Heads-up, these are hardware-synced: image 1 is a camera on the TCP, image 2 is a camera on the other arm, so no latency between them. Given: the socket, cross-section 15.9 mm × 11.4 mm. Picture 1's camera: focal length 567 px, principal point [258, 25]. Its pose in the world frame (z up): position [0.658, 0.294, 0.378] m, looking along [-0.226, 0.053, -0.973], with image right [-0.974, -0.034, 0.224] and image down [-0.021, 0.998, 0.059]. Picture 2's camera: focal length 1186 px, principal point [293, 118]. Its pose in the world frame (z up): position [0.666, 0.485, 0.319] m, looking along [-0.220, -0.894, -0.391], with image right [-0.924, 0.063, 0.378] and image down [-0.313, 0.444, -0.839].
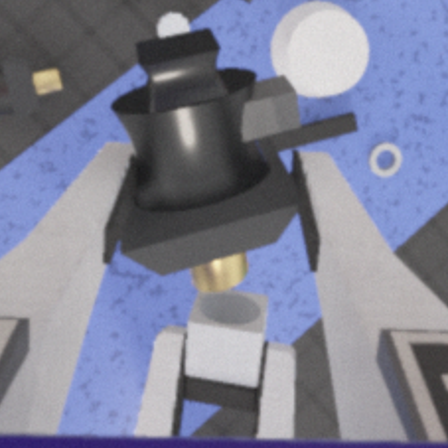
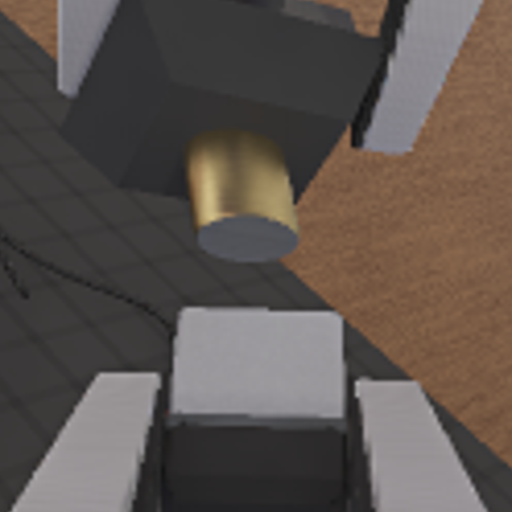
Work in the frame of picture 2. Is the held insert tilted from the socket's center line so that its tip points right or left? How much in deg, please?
10° right
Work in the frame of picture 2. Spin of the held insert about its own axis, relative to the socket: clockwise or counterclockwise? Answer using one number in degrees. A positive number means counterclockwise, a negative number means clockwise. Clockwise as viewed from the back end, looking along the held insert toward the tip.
22
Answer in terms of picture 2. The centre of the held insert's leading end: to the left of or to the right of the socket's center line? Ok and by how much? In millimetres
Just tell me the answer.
1.9 mm left
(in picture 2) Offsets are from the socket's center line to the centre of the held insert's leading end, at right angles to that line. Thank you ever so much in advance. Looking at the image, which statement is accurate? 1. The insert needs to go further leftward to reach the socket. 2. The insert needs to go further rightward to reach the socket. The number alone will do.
2
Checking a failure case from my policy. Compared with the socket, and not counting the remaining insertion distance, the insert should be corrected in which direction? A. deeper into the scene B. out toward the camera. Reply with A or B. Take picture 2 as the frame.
A
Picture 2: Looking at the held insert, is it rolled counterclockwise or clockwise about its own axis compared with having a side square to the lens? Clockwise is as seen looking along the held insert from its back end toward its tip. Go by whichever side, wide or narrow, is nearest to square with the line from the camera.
Counterclockwise
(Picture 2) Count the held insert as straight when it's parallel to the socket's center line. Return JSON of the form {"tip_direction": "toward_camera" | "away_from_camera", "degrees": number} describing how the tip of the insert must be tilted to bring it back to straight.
{"tip_direction": "toward_camera", "degrees": 10}
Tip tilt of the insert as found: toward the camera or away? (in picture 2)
As found, the tip is tilted 10° away from the camera.
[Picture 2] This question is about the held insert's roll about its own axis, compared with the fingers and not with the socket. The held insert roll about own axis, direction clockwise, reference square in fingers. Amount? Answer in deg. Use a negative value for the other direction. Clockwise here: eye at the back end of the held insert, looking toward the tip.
-13
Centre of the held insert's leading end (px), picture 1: [220, 276]
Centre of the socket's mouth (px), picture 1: [229, 308]
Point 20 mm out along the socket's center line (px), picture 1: [234, 237]
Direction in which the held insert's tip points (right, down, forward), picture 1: [0.12, 0.92, 0.36]
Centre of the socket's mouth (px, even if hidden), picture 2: [259, 352]
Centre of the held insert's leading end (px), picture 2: [248, 239]
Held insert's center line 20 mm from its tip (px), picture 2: [228, 123]
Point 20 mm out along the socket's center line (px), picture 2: [263, 239]
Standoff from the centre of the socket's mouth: 13.3 mm
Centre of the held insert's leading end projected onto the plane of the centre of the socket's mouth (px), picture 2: [244, 316]
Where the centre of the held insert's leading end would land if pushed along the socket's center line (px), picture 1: [217, 323]
